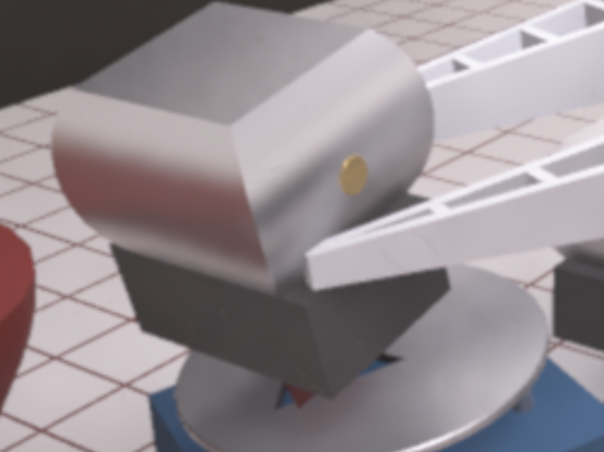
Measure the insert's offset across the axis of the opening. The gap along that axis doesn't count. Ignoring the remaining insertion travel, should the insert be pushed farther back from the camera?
Yes.
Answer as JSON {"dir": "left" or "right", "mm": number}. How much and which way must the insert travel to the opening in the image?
{"dir": "right", "mm": 3.2}
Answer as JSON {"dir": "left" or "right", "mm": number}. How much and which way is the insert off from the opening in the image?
{"dir": "left", "mm": 3.2}
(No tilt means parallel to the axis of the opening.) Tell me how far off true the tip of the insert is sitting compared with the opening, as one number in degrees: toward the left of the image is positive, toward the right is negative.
-2°
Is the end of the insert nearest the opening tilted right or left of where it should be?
right
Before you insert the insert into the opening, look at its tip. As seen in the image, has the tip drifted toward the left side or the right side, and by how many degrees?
The right side, 2 degrees
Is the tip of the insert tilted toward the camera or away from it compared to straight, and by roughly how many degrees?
Away from the camera, 5°
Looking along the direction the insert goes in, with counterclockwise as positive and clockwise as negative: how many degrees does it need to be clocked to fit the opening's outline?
-27°
